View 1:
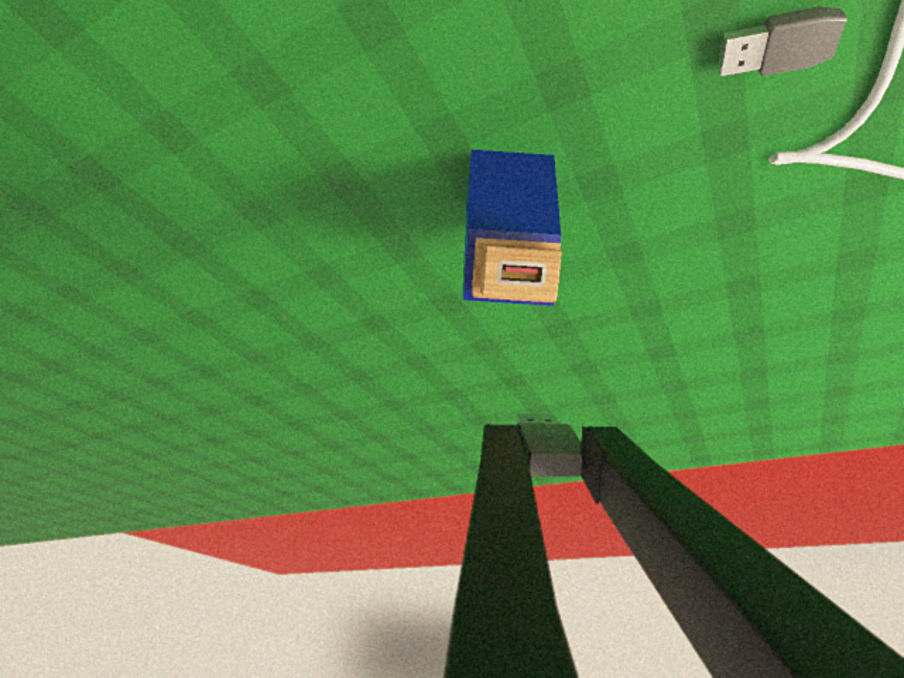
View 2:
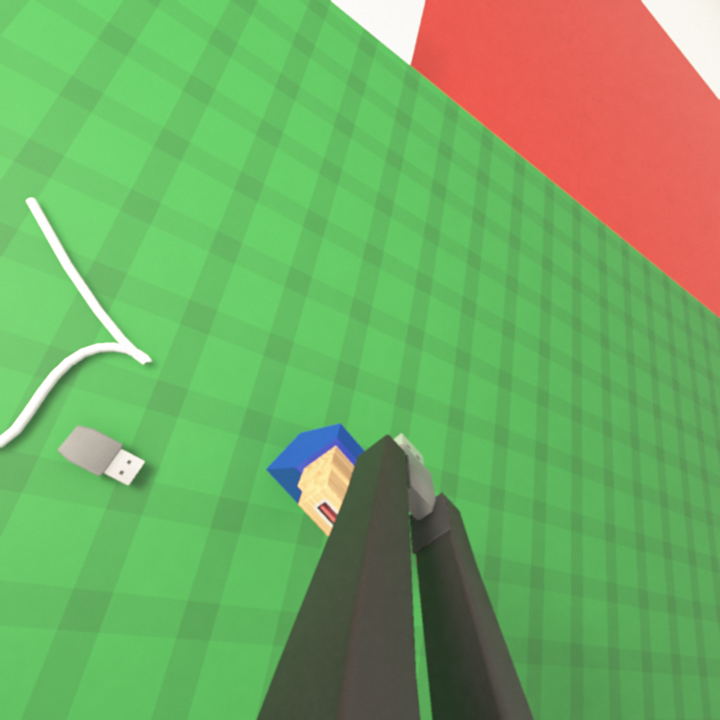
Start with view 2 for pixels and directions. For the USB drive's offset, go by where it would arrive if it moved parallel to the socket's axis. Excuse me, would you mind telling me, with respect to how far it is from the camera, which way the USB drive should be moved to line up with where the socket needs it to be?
Farther from the camera
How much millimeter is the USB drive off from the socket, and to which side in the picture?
26.8 mm to the right
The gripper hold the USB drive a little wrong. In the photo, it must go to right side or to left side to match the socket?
Left side
